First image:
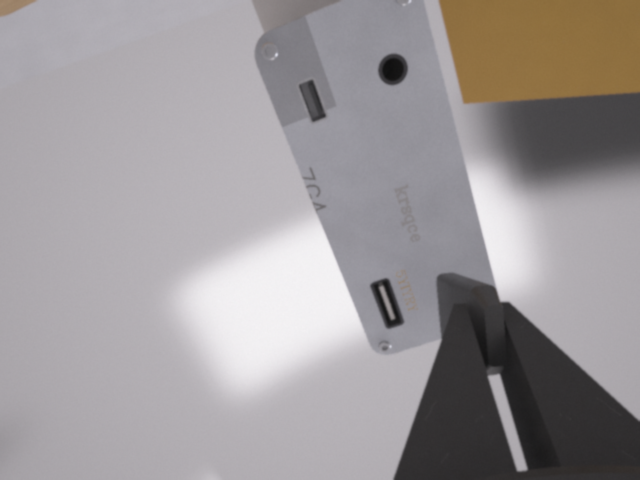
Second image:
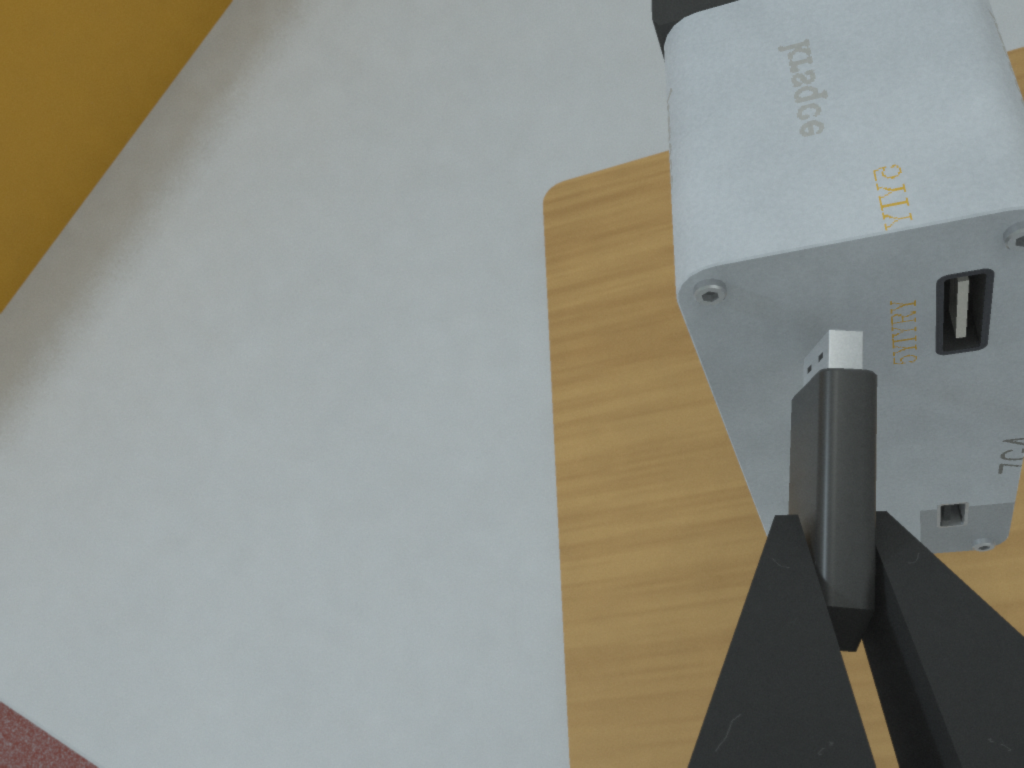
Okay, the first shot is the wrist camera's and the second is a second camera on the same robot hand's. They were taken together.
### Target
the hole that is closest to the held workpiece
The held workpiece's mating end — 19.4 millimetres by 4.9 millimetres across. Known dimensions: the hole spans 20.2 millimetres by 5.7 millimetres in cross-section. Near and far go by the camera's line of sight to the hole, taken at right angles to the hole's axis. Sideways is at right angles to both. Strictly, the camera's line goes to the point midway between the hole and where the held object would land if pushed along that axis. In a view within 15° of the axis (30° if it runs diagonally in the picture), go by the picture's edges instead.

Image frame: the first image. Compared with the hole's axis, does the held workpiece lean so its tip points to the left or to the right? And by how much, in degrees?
10° left
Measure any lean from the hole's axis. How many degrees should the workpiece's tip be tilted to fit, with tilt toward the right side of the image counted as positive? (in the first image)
10°
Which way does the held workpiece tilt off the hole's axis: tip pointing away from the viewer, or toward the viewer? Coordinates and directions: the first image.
away
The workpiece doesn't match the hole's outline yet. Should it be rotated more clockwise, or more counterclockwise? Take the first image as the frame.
It should be rotated more counterclockwise.
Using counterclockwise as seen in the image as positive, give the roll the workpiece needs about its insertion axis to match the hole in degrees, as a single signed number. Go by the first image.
16
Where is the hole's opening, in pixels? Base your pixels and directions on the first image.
(387, 304)
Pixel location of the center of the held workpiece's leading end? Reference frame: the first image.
(443, 305)
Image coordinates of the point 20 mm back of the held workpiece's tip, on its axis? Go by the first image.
(462, 316)
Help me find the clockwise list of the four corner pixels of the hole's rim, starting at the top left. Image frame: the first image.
(372, 284), (386, 280), (402, 322), (388, 327)
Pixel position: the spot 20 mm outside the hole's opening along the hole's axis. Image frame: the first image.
(395, 334)
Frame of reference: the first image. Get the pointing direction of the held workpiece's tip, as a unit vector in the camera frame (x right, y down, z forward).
[-0.05, -0.04, 1.00]
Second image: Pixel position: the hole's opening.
(963, 314)
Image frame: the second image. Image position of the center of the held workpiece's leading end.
(831, 345)
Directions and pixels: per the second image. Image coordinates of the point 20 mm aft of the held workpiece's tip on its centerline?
(829, 473)
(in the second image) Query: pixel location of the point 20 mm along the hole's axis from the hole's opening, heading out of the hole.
(991, 427)
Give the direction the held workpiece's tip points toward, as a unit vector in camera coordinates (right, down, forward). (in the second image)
[0.08, -0.98, 0.18]
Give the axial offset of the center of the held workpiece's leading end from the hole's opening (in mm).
5
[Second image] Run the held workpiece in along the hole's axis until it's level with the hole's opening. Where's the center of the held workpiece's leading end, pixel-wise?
(827, 318)
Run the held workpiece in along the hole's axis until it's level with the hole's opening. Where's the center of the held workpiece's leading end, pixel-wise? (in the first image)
(440, 298)
